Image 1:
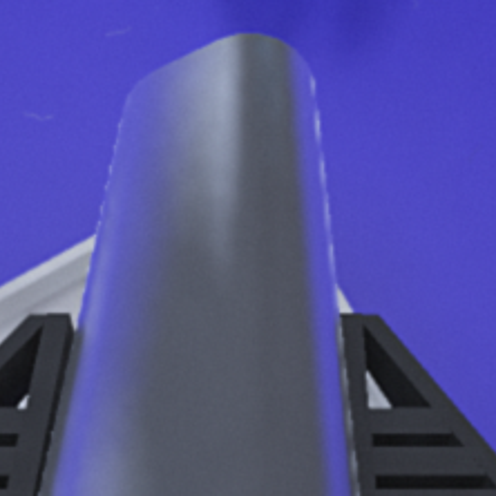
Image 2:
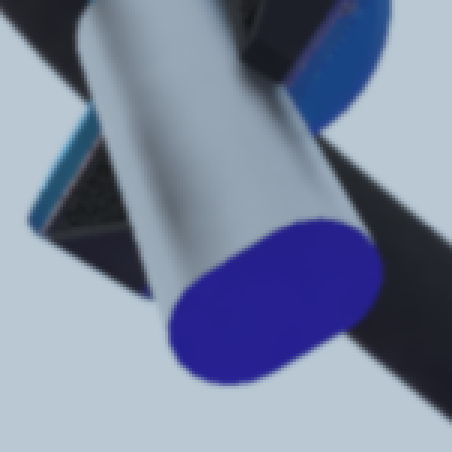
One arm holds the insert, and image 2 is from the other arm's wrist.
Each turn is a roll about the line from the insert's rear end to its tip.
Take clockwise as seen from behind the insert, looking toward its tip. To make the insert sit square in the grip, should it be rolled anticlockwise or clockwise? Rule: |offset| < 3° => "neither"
Clockwise

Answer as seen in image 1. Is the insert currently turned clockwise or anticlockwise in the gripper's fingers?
Anticlockwise

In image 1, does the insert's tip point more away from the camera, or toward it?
Away
